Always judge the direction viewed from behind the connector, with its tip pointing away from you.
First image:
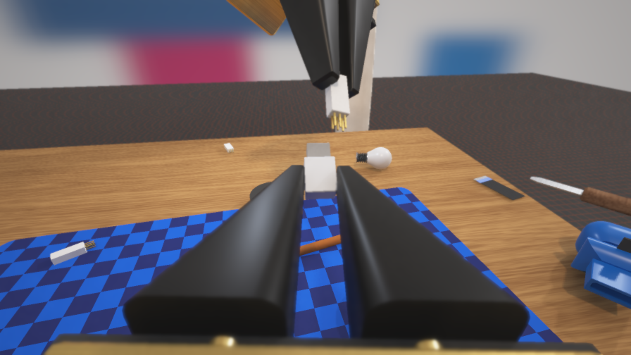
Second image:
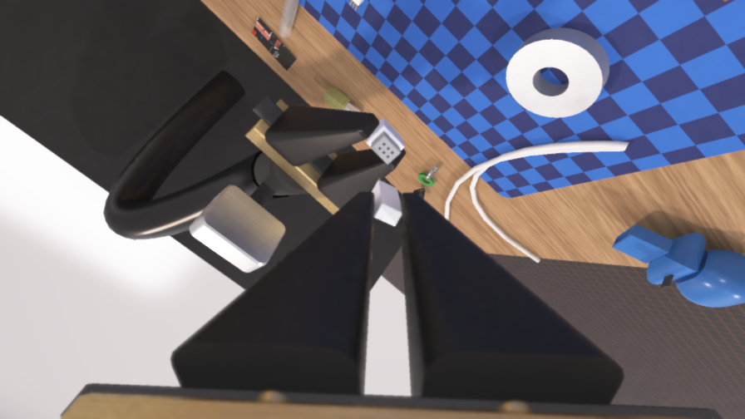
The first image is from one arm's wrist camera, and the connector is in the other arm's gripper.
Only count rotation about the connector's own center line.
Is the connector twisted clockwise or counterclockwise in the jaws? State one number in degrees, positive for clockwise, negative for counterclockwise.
27
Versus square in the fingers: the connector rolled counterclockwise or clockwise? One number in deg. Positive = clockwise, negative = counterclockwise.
27
